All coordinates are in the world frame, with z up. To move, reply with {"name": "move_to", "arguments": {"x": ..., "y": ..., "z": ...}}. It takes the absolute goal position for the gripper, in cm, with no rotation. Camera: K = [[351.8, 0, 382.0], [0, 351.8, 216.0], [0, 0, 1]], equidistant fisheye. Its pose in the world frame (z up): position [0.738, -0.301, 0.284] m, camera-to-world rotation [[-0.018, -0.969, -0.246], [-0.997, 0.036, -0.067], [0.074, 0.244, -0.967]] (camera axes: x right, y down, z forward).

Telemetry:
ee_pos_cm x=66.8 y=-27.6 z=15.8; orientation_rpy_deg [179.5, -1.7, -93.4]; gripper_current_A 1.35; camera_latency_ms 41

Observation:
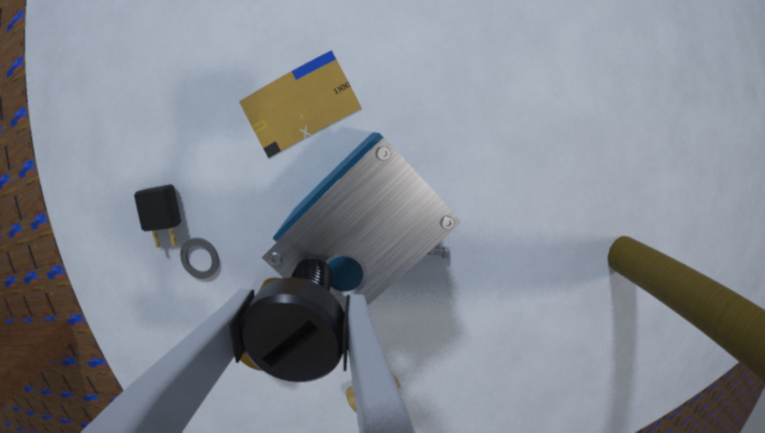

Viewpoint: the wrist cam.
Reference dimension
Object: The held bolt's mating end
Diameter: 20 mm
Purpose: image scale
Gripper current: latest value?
1.35 A

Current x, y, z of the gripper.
x=66.8 y=-27.6 z=15.8

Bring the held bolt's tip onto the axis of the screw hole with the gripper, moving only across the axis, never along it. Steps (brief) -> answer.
Now at x=66.8 y=-27.6 z=15.8
Move by x=-0.3 y=-1.5 z=0.0
x: 66.8 - 0.3 = 66.5
y: -27.6 - 1.5 = -29.1
z: 15.8 + 0.0 = 15.8
=> {"name": "move_to", "arguments": {"x": 66.5, "y": -29.1, "z": 15.8}}
